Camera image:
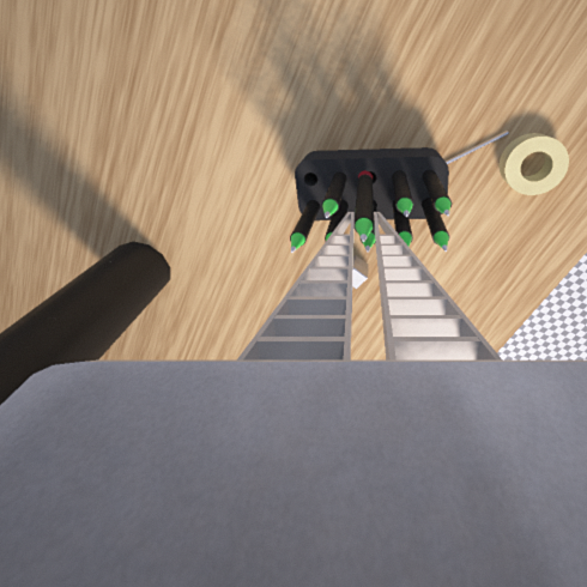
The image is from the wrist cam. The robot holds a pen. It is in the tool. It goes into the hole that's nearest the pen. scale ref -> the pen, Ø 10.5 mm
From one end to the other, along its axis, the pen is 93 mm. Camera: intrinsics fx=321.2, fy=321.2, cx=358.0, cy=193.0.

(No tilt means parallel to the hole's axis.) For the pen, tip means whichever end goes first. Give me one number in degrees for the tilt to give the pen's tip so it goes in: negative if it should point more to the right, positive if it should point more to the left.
-2°

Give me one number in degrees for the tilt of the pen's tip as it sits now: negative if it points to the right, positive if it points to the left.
+2°

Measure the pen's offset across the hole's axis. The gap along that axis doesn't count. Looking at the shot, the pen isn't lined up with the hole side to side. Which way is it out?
Left

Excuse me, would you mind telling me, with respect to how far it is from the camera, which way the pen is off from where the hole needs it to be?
Too near the camera
